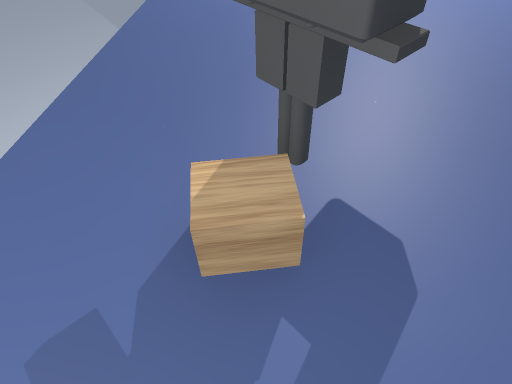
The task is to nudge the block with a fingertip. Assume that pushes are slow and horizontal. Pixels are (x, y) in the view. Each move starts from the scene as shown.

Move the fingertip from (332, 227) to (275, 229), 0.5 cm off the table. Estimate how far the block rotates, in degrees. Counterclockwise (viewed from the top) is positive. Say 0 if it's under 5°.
0

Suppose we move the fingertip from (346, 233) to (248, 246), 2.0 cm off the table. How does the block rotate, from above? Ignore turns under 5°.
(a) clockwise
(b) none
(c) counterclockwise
a

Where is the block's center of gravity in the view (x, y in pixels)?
(245, 214)

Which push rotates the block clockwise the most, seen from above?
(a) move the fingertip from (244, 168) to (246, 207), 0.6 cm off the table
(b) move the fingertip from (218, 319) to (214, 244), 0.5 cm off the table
(b)

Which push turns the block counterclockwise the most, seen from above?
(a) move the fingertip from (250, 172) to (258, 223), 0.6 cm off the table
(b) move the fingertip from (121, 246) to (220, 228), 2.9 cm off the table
(b)
